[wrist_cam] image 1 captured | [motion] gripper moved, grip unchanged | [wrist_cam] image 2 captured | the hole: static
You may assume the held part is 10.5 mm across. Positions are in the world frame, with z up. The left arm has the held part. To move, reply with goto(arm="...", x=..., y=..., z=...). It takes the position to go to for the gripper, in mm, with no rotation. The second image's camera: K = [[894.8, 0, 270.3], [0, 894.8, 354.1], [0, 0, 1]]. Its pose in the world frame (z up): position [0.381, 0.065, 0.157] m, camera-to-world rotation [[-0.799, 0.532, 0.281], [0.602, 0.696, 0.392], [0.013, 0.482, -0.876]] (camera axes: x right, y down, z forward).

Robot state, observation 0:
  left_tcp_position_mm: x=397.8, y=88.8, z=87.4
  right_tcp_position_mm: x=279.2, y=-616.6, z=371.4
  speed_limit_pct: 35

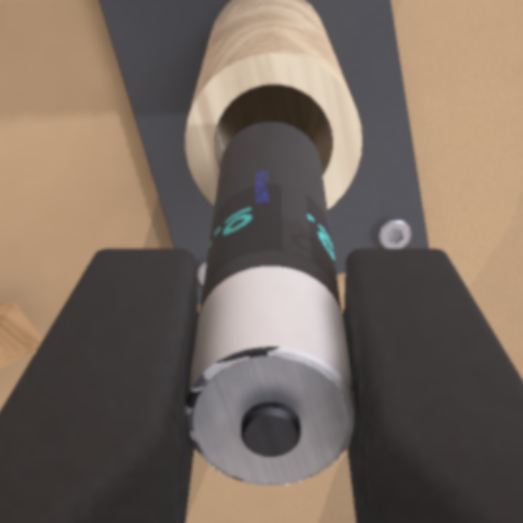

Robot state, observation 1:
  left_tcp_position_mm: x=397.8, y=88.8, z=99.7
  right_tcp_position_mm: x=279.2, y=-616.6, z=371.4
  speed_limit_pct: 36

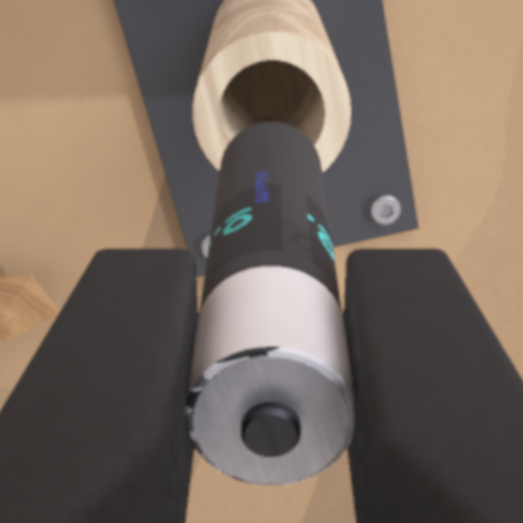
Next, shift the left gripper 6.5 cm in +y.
goto(arm="left", x=397.8, y=153.8, z=99.7)
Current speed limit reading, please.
36%
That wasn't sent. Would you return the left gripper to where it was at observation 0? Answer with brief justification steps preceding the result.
Now at x=397.8, y=88.8, z=99.7
Move by x=0.0, y=0.0, z=-12.3
x: 397.8 + 0.0 = 397.8
y: 88.8 + 0.0 = 88.8
z: 99.7 - 12.3 = 87.4
Answer: goto(arm="left", x=397.8, y=88.8, z=87.4)
